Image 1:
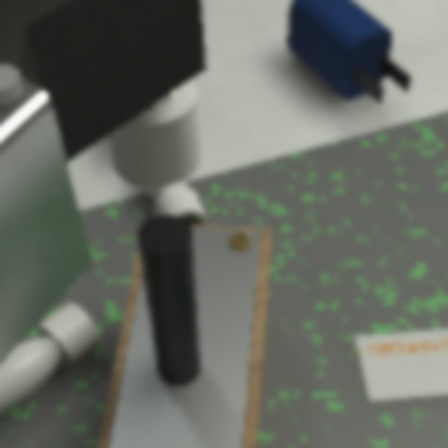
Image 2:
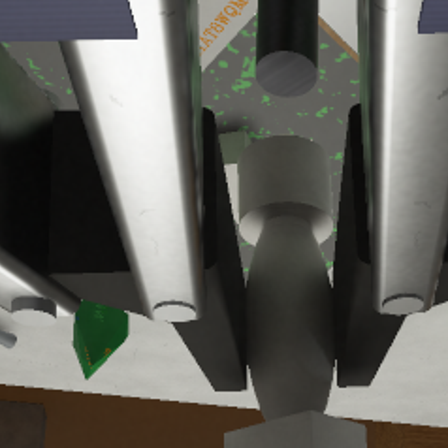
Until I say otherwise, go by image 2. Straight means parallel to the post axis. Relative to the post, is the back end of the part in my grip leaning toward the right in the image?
Yes
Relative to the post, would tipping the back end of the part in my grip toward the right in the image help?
No
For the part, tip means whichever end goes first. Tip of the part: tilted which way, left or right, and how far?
3° to the left
